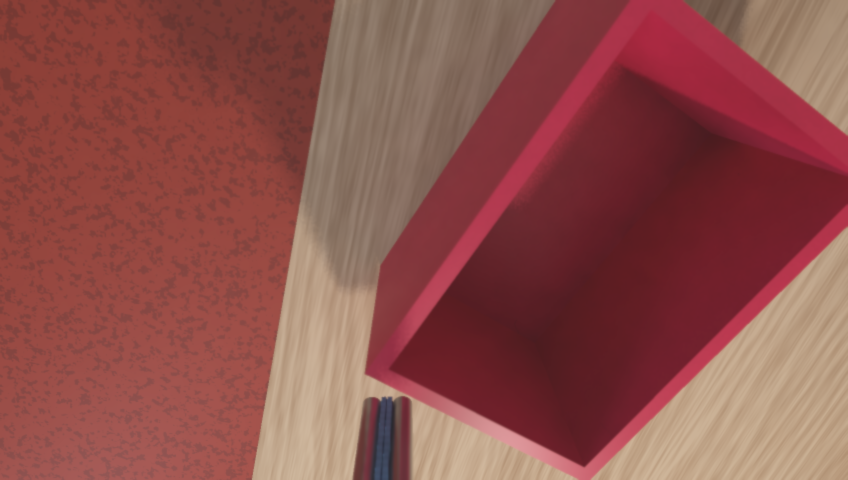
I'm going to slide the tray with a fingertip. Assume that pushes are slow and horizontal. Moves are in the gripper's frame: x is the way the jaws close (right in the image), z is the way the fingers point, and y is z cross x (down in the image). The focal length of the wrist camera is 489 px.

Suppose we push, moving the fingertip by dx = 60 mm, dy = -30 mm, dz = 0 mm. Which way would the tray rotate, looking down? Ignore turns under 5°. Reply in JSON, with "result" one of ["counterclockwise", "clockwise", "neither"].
{"result": "counterclockwise"}

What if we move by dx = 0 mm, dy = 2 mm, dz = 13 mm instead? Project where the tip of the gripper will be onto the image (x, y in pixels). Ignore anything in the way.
[390, 398]

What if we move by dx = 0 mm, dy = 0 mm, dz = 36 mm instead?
[393, 351]

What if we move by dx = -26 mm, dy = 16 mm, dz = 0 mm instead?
[307, 468]

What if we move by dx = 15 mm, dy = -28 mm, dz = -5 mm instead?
[438, 352]
